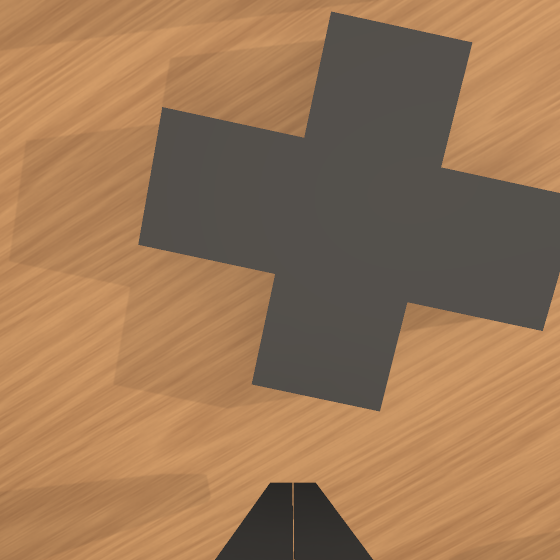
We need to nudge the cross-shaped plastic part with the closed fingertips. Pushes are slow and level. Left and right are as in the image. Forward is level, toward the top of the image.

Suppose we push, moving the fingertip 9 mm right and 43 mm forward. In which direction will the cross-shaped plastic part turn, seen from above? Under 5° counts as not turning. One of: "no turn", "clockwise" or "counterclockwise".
no turn
